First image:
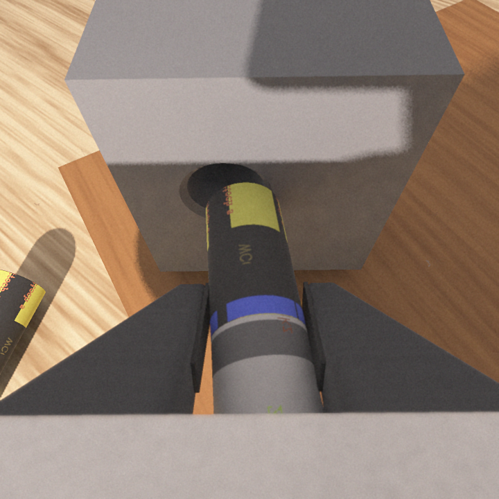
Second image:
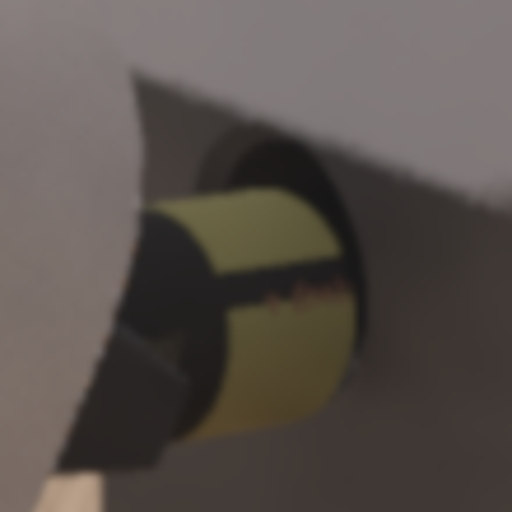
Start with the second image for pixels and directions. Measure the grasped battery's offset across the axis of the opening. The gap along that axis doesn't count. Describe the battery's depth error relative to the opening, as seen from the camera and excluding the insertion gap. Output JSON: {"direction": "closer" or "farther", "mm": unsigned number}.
{"direction": "closer", "mm": 3.6}

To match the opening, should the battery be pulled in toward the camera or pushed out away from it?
Pushed out

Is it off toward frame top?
No

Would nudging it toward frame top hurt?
No

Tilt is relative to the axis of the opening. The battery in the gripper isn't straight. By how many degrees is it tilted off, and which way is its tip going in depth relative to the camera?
9°, tip away from the camera

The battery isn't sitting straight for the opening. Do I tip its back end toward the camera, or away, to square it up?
Away

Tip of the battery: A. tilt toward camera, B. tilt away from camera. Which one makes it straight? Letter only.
A

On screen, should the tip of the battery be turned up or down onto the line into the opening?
up

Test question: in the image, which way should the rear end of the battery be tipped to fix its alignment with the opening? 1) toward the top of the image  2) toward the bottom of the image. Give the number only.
2
